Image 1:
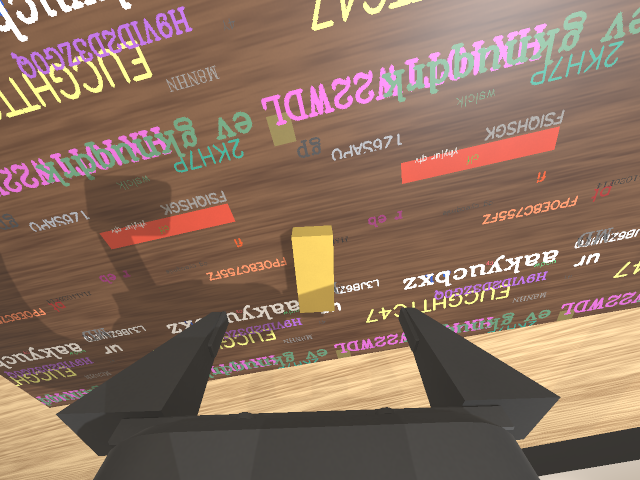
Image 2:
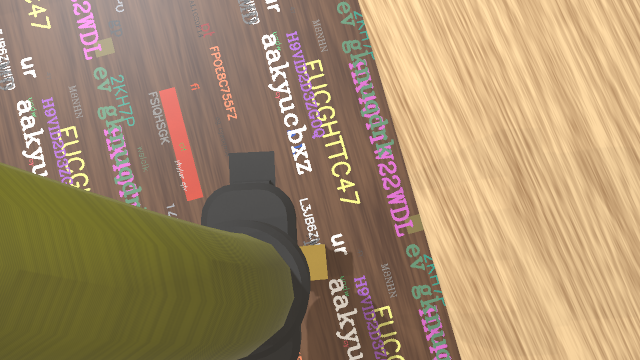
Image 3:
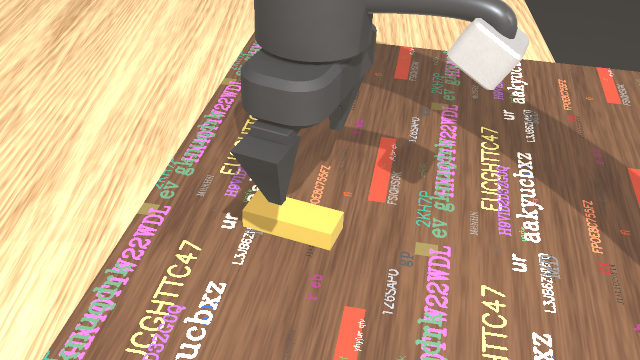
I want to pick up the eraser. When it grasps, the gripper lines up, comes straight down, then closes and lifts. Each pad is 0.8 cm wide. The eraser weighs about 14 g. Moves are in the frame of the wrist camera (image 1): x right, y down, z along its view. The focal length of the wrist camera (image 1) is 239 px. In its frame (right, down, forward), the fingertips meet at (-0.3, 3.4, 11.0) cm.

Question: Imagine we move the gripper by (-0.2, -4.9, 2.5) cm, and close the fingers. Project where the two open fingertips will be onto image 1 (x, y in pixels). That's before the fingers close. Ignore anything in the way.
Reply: (240, 215) and (380, 213)

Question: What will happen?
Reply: The fingers miss it, and close on air.

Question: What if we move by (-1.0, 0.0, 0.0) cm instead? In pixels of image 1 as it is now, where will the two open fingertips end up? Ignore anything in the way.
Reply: (206, 316) and (377, 312)

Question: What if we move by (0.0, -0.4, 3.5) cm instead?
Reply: (250, 291) and (380, 288)
